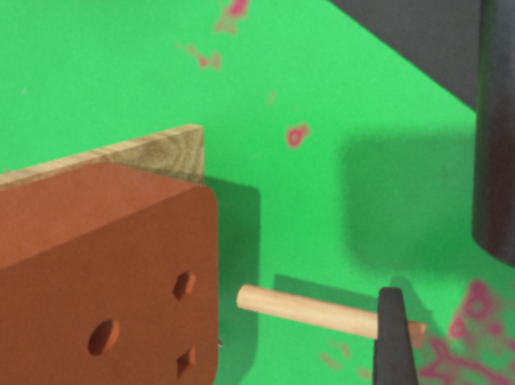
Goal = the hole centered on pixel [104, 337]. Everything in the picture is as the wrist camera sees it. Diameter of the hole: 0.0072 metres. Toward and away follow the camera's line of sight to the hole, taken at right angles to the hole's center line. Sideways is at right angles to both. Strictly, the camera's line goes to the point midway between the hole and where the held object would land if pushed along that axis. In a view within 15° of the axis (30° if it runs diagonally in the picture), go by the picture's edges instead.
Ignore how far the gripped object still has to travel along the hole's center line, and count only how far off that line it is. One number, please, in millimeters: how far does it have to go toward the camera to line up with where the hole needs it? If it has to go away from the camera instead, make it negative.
+36.3 mm

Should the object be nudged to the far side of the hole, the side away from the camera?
No

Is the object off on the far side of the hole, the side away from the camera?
Yes

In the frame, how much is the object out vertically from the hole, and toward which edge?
18.0 mm, toward the top edge

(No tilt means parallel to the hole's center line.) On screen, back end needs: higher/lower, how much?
Lower, 5°

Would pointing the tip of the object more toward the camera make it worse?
Yes

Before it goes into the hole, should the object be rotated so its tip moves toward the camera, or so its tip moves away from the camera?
It should be rotated so its tip moves away from the camera.

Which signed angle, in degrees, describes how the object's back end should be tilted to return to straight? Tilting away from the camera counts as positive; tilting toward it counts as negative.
-4°
